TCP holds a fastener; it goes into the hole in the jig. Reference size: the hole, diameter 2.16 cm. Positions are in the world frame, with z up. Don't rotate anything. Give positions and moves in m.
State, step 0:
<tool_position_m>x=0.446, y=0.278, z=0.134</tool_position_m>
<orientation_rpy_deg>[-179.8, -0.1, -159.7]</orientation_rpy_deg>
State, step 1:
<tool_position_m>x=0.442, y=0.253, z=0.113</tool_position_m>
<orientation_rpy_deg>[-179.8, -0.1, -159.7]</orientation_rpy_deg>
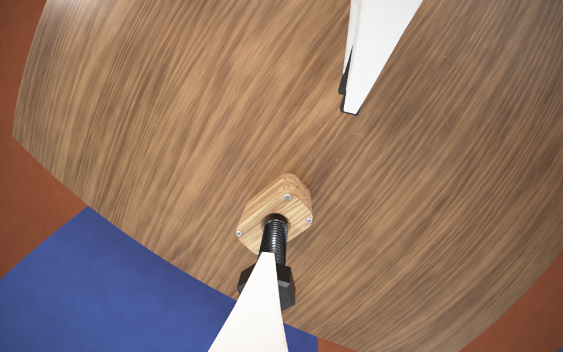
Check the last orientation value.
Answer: [-179.8, -0.1, -159.7]
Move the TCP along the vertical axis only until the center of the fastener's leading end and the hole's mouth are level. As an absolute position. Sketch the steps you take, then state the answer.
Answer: Now at x=0.442, y=0.253, z=0.113
Move by x=0.000, y=0.000, z=-0.005
x: 0.442 + 0.000 = 0.442
y: 0.253 + 0.000 = 0.253
z: 0.113 - 0.005 = 0.108
Final answer: x=0.442, y=0.253, z=0.108
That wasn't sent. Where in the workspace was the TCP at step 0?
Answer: x=0.446, y=0.278, z=0.134
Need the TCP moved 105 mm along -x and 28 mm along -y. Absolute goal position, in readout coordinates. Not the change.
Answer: x=0.337, y=0.225, z=0.113
